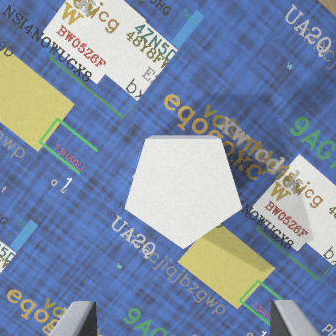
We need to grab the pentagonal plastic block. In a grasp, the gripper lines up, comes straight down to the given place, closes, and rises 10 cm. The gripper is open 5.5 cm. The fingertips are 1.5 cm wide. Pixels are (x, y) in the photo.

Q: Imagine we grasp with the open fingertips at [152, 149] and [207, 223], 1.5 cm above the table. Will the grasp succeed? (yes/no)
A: no
